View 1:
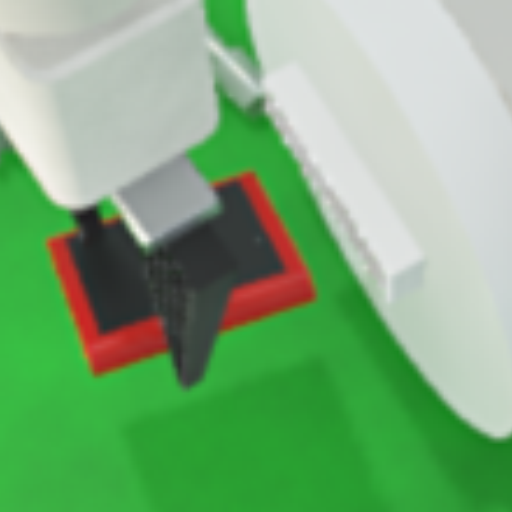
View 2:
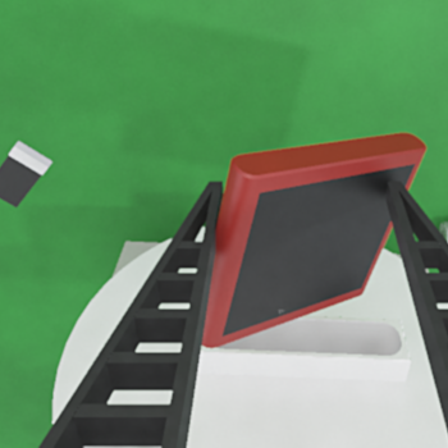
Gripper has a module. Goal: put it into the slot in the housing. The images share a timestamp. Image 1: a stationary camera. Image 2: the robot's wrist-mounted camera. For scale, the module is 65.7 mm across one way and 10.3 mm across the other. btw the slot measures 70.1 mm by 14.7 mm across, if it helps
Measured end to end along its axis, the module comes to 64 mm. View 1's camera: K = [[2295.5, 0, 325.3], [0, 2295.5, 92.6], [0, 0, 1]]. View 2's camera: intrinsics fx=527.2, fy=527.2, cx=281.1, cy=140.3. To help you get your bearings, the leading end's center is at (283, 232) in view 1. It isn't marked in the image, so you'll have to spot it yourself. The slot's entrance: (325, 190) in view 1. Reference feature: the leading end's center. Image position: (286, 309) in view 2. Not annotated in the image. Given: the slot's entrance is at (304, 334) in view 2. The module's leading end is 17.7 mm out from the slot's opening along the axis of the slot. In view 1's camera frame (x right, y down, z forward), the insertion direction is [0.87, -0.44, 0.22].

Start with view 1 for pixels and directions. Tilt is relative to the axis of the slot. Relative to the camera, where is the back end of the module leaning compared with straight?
Away from the camera
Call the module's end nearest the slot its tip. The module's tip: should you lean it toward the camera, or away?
away
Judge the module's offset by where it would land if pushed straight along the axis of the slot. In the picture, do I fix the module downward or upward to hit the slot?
Fix it upward in the picture.
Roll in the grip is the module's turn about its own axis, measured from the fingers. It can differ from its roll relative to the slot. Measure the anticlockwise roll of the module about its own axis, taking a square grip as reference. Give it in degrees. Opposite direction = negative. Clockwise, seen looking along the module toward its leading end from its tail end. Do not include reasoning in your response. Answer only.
32
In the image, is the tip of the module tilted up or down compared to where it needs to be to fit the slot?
down
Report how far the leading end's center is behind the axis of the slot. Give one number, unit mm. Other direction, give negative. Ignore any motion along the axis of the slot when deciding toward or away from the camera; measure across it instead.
-7
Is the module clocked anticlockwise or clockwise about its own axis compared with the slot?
anticlockwise
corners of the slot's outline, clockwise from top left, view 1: (265, 86), (386, 273), (386, 296), (267, 111)
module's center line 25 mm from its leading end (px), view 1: (200, 261)
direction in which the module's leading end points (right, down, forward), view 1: [0.94, -0.32, 0.14]
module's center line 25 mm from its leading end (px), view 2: (304, 254)
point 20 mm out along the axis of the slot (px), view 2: (309, 295)
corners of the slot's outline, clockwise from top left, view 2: (209, 314), (396, 322), (404, 356), (204, 348)
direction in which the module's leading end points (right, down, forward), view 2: [-0.23, 0.84, 0.50]
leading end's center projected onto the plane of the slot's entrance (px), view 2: (282, 343)
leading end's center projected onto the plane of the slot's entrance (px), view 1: (338, 204)
